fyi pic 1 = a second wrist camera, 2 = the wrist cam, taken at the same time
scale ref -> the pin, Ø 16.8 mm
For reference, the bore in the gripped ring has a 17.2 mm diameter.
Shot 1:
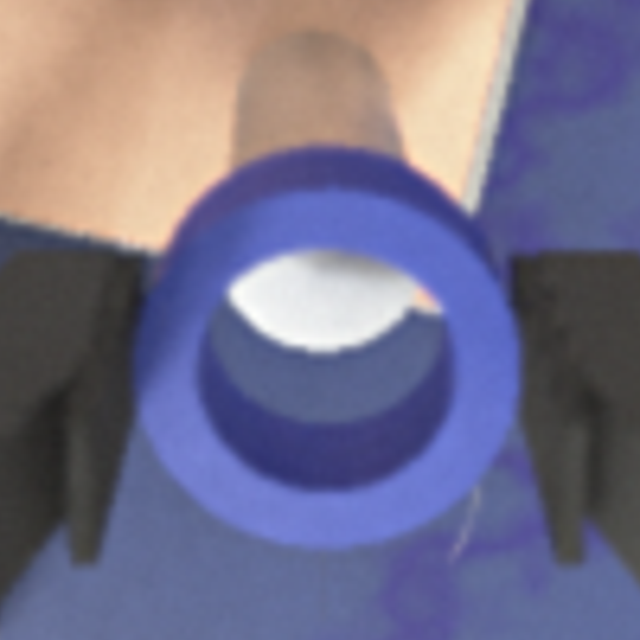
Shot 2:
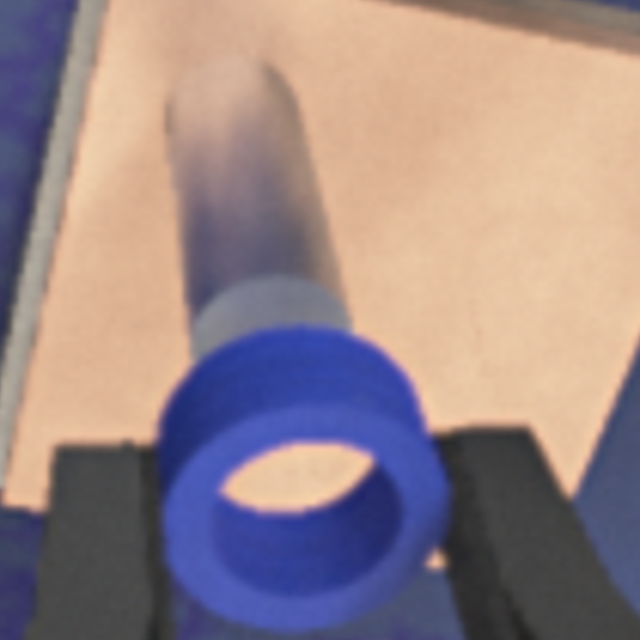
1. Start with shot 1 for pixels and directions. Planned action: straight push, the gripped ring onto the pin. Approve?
Yes. It's lined up and straight, so push it straight on.
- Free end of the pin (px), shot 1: (323, 250)
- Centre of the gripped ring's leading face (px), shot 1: (326, 313)
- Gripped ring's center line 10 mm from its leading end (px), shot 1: (326, 361)
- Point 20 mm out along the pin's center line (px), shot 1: (329, 333)
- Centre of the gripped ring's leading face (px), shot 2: (289, 437)
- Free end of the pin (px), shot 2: (273, 347)
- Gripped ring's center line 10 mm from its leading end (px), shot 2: (303, 504)
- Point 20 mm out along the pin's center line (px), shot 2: (293, 469)
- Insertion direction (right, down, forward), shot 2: [0.01, -0.58, 0.82]
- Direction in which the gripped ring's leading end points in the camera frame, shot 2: [-0.01, -0.57, 0.82]
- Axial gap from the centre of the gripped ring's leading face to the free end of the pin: 15 mm
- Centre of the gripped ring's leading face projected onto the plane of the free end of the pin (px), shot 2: (274, 346)
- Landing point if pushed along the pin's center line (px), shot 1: (322, 251)
